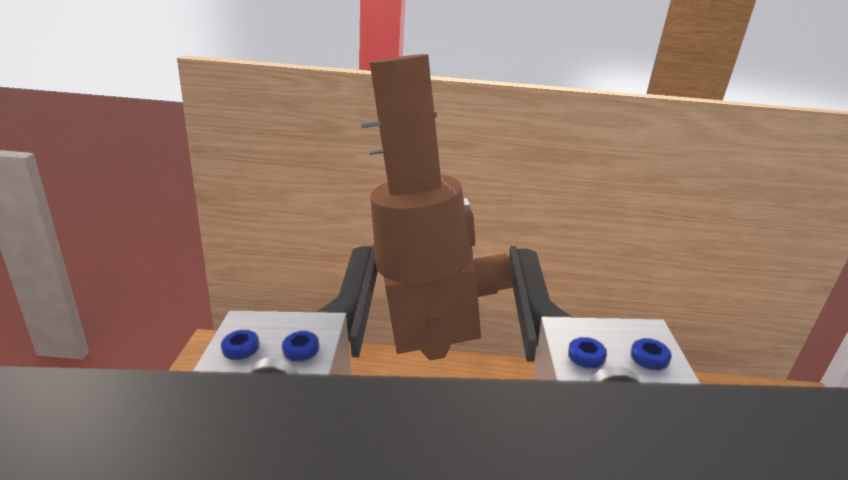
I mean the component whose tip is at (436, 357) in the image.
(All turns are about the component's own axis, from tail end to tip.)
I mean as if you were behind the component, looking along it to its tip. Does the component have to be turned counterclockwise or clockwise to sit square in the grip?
Clockwise
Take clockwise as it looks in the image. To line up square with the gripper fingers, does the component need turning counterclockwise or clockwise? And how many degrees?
11.1° clockwise
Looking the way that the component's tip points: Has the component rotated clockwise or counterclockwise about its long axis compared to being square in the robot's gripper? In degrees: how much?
11.1° counterclockwise
